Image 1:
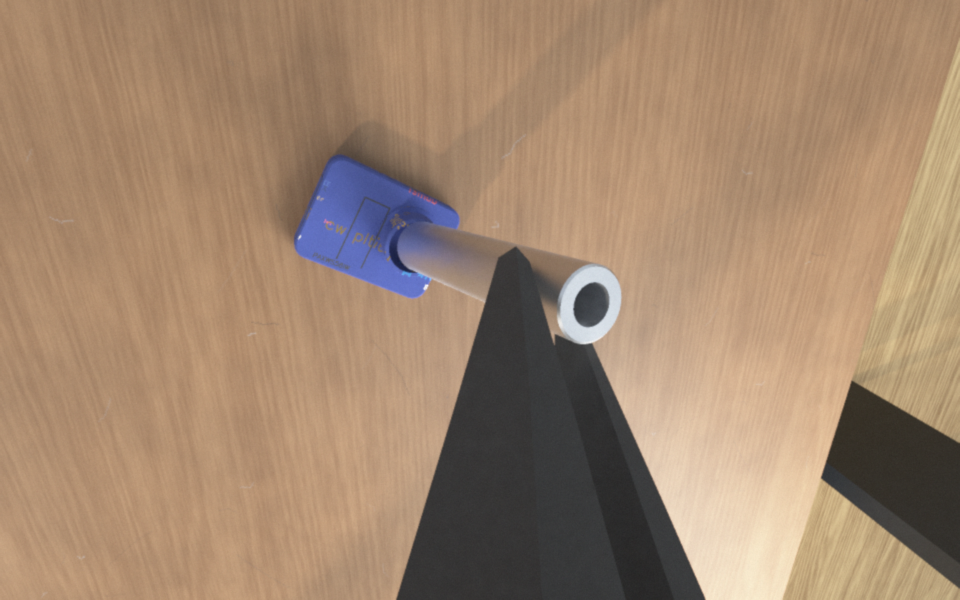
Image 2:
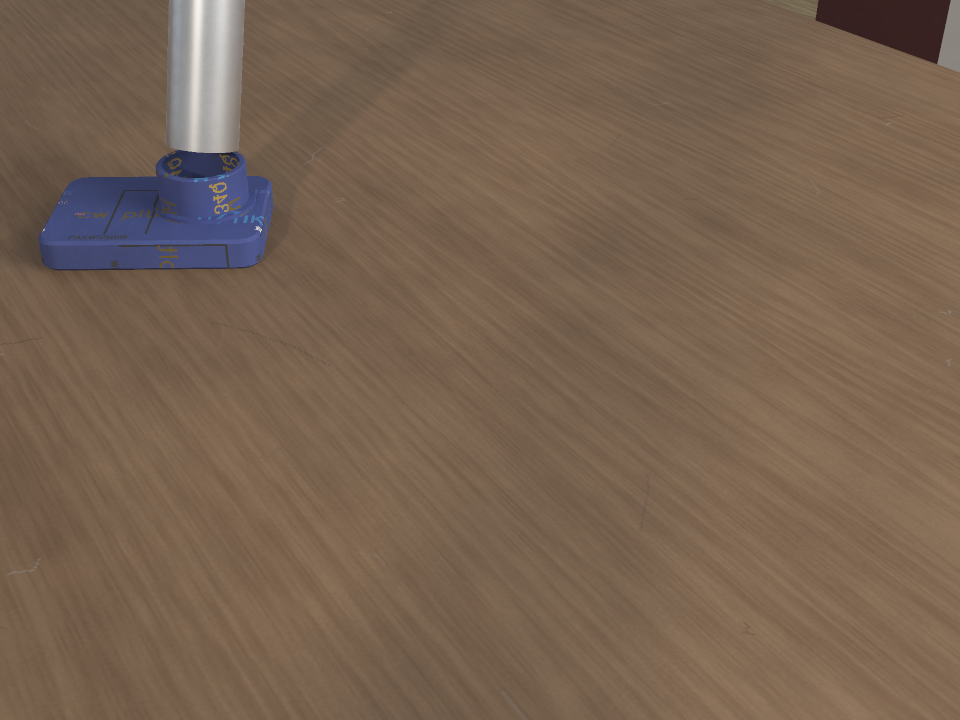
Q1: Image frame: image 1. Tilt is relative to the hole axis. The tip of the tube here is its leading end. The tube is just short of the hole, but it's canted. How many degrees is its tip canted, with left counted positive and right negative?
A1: +11°
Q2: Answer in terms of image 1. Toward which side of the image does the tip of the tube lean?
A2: Left
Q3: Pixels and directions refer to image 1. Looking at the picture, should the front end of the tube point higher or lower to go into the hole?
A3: higher
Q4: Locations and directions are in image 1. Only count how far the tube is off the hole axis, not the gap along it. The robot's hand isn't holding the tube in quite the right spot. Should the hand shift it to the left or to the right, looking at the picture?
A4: It should shift it to the left.
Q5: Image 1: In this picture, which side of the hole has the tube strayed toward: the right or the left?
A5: It has strayed toward the right.
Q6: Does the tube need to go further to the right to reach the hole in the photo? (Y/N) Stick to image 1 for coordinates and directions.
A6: N
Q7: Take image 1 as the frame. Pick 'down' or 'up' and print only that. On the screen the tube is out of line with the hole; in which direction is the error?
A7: up
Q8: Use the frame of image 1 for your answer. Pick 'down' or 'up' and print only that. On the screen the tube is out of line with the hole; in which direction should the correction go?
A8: down
